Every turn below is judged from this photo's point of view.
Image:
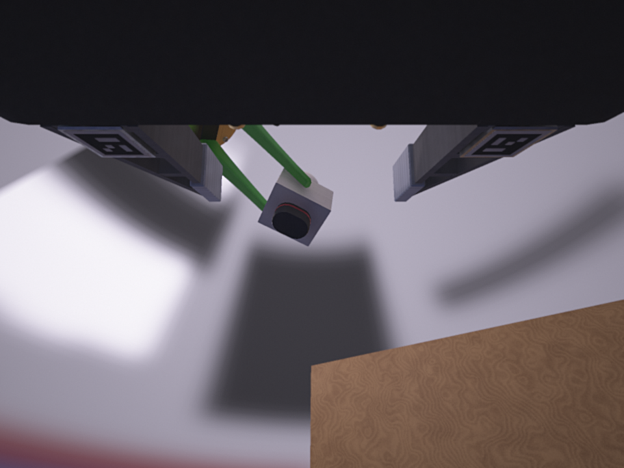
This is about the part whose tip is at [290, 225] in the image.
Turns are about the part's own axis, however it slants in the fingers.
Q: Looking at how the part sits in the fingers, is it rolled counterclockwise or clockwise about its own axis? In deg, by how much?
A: clockwise, 3°
